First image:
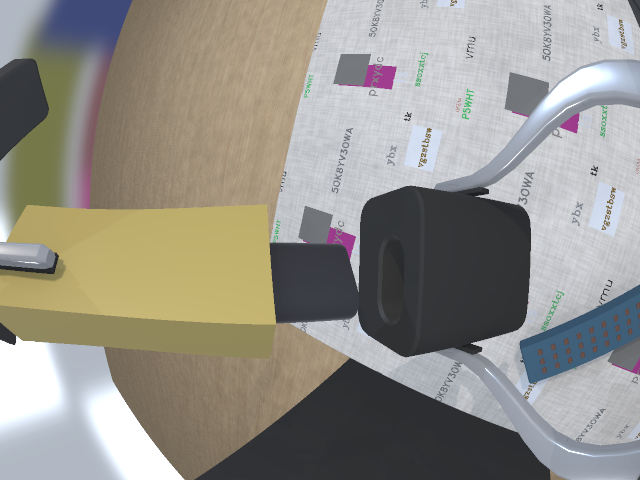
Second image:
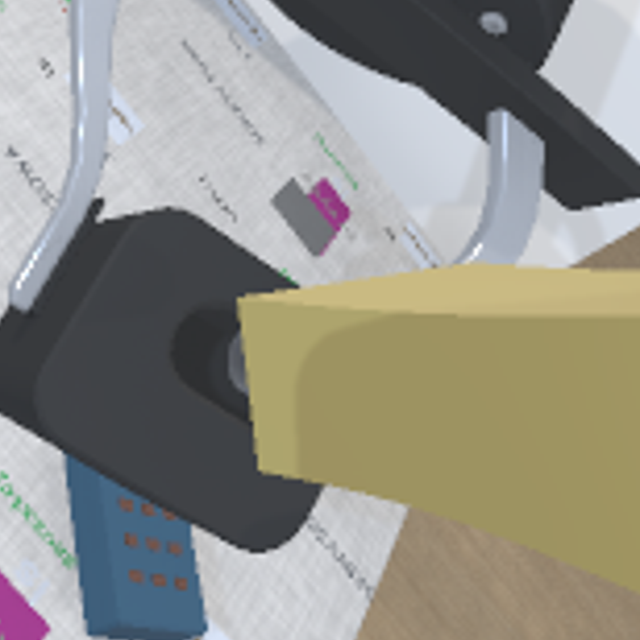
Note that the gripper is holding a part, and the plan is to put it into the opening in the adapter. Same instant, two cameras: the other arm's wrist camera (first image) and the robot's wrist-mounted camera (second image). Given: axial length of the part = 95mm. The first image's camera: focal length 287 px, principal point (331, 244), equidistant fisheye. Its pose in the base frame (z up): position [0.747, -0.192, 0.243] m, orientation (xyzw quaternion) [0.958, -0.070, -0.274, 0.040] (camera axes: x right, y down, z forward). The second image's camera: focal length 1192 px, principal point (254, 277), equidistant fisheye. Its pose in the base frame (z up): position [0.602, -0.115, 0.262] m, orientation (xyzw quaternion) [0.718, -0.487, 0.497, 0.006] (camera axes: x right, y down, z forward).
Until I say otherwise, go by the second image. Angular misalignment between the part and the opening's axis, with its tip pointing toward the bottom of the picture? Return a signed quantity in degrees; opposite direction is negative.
-1

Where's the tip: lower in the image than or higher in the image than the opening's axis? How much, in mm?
Higher, 3.6 mm

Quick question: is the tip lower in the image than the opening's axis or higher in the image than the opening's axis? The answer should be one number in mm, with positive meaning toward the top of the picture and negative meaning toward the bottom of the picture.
3.6

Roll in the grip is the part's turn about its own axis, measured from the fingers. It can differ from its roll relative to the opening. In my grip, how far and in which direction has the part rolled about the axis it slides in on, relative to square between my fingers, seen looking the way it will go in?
10° counterclockwise

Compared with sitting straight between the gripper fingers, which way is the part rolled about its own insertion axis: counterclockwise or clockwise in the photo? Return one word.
counterclockwise

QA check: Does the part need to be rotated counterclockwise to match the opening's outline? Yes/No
No

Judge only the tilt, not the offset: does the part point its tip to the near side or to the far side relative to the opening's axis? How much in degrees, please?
0°
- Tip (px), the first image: (346, 279)
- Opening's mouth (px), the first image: (389, 280)
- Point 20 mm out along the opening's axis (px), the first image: (324, 281)
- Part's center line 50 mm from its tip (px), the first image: (149, 279)
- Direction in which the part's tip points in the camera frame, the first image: [0.95, 0.02, 0.30]
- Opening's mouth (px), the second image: (247, 371)
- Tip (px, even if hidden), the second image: (297, 352)
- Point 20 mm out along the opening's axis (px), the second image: (305, 380)
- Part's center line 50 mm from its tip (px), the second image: (514, 380)
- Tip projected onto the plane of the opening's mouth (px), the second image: (254, 347)
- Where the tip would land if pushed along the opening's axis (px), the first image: (396, 278)

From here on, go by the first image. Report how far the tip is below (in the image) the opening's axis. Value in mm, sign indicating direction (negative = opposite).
-0.4

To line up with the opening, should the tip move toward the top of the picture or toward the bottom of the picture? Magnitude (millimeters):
Down, 0.4 mm

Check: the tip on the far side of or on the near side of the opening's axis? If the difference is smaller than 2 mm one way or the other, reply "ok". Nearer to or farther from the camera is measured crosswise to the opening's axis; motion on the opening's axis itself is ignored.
Near side

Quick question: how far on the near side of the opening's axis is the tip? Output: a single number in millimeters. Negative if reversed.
3.6
